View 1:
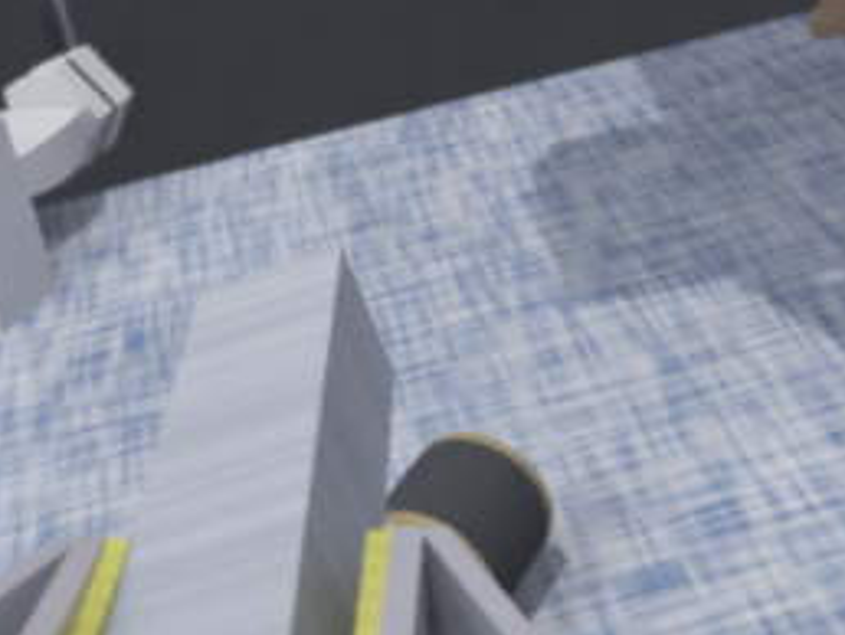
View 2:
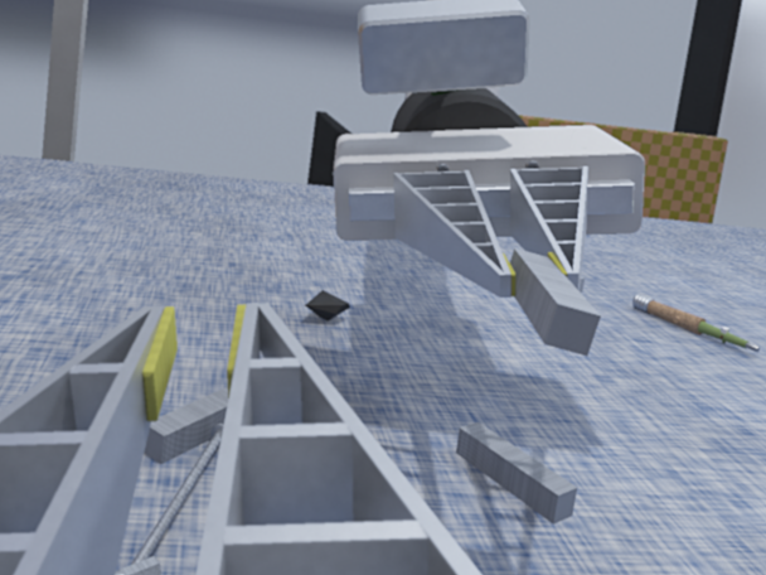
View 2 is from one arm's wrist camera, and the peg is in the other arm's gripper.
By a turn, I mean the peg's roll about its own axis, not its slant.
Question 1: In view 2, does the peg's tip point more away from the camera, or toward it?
Toward
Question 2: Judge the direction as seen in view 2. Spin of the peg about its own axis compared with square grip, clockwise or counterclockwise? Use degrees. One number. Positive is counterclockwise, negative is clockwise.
-17.7
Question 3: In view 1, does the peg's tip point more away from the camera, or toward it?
Away
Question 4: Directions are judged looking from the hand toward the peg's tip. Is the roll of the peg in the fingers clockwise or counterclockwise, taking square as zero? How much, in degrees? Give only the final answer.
Counterclockwise, 17.7°
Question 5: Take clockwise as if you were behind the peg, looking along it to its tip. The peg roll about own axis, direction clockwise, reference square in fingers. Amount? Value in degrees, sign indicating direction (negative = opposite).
-17.7
